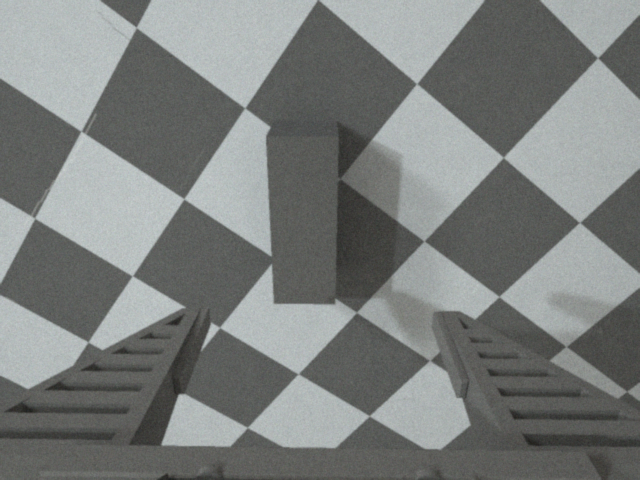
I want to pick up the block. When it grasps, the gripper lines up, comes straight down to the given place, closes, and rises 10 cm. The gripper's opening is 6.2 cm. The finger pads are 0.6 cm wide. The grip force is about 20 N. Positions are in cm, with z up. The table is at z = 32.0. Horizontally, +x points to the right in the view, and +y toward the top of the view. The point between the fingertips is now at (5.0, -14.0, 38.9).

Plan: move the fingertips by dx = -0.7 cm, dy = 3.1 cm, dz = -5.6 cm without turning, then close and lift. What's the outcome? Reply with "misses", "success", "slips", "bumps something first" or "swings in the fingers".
success

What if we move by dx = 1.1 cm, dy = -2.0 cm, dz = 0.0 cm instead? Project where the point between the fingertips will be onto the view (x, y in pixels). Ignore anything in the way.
(358, 373)

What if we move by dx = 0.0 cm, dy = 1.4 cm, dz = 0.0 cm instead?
(321, 272)
